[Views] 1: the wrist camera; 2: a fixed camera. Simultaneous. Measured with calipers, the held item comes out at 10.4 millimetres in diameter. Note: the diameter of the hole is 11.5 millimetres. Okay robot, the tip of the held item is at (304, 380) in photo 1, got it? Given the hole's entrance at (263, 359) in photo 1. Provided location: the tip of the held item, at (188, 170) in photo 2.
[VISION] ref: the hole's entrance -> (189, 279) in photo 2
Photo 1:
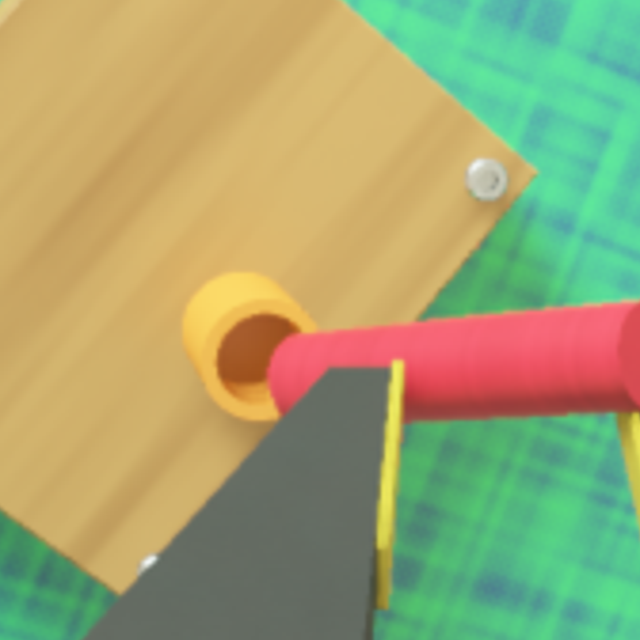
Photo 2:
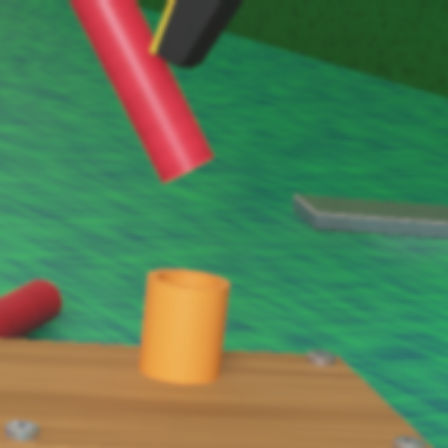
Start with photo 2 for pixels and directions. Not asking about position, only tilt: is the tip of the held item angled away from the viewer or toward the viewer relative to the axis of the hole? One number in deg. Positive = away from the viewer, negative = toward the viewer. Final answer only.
-8.7
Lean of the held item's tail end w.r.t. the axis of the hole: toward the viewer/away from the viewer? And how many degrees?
away, 8.7 degrees
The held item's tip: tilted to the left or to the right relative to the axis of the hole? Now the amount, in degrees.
right, 33.5 degrees
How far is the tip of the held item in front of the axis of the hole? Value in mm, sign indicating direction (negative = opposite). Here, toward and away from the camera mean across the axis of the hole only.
1.1
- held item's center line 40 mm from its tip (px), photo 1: (585, 360)
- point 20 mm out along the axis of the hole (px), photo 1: (294, 400)
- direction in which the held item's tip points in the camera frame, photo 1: [-0.74, 0.14, 0.66]
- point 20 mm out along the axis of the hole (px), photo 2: (200, 170)
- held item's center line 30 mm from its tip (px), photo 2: (109, 14)
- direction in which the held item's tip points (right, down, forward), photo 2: [0.45, 0.87, 0.21]
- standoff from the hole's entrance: 19.9 mm
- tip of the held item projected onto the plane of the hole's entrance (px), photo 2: (177, 279)
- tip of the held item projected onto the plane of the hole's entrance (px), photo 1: (272, 341)
